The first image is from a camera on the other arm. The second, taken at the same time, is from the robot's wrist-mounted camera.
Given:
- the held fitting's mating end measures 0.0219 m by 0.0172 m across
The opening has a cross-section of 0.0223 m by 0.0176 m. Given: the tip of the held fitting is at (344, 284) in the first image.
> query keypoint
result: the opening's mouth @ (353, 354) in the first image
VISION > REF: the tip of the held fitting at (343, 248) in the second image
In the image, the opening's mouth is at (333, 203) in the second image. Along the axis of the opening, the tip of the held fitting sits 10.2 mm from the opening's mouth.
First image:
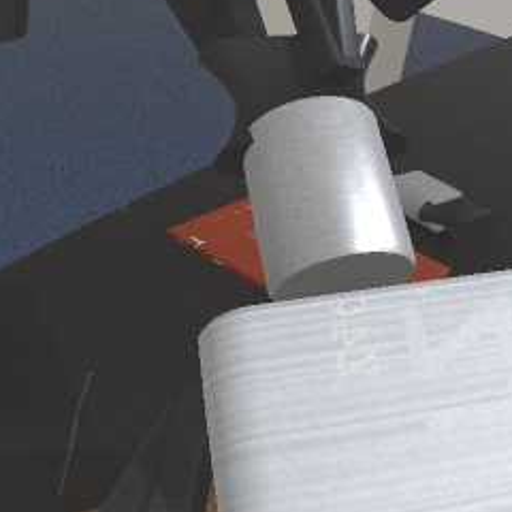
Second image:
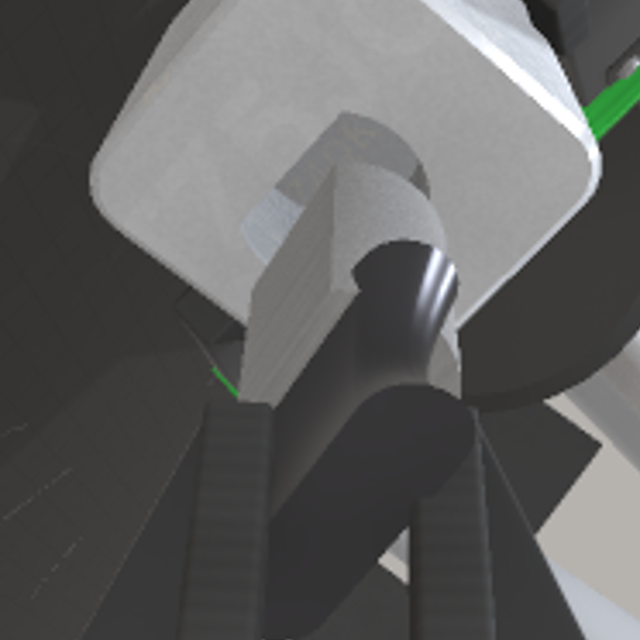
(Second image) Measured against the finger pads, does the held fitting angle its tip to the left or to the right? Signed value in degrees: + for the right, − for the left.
0.0

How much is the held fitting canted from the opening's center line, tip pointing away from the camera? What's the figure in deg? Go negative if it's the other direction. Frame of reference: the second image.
-5.4

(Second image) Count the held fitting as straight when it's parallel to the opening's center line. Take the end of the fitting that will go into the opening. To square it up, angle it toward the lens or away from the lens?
Away from the lens

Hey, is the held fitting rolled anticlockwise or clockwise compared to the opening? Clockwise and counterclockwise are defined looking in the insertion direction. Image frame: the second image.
anticlockwise

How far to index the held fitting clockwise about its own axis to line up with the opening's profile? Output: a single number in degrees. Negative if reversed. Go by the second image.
10.1

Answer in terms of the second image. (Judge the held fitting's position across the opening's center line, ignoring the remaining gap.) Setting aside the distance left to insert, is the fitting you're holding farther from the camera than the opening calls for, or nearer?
Farther

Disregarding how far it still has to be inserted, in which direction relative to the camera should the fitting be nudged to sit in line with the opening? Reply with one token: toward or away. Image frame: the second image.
toward
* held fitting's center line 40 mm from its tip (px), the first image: (292, 67)
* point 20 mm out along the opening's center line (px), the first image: (331, 232)
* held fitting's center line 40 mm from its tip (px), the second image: (338, 500)
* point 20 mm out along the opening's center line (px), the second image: (327, 282)
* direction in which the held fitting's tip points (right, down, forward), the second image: [0.03, -0.54, 0.84]
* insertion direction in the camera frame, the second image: [0.04, -0.46, 0.89]
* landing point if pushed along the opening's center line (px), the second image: (345, 210)
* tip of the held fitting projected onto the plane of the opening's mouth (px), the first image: (356, 350)
